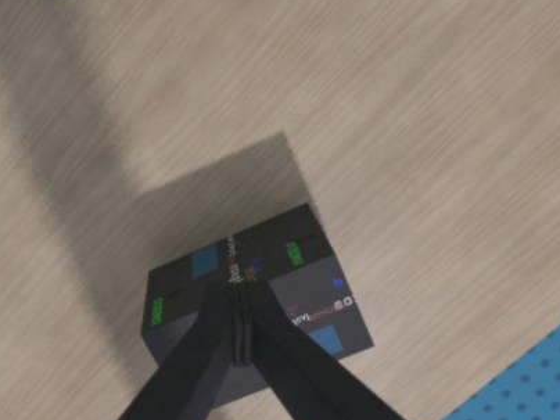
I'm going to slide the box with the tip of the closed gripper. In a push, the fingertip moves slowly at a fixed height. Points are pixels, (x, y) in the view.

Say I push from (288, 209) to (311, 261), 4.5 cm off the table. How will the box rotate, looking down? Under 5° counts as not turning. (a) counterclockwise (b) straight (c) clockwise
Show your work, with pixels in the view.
In the view, it goes mostly down.
The center of mass is at (251, 304). Projected to the push's height, it's at (252, 311).
The push's line passes right of the center of mass.
Pushing down, right of the center of mass, turns it clockwise.
Answer: c
